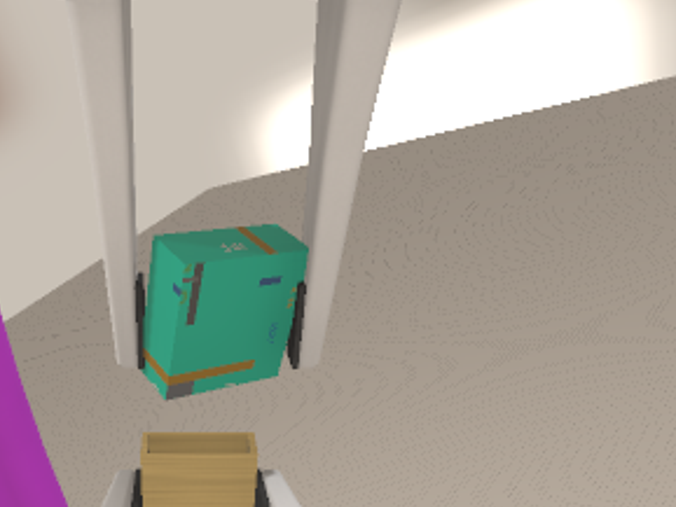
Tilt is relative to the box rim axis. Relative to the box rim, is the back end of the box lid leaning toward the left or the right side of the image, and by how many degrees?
Toward the right side, 8 degrees
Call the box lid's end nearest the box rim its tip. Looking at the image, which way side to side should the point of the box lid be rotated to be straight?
Right
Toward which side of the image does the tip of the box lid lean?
Left
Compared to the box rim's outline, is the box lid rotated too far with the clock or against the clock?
against
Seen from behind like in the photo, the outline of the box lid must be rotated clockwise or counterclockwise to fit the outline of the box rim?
clockwise
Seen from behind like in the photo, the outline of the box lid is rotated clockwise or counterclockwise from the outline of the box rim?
counterclockwise
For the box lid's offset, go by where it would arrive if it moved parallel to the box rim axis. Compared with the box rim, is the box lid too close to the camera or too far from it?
Too far
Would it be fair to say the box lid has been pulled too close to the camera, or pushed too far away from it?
pushed
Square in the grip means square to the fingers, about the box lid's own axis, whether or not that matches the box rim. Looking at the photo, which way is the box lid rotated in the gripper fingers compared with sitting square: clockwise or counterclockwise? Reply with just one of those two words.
counterclockwise
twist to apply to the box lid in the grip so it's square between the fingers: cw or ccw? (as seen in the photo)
cw
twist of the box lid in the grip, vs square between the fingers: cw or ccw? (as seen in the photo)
ccw
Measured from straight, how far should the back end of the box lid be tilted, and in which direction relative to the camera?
8°, away from the camera
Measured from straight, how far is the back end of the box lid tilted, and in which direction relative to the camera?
8°, toward the camera
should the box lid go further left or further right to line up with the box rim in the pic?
further left
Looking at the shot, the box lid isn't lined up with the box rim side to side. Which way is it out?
Right
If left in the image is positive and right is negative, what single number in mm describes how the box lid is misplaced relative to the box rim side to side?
-2.2 mm
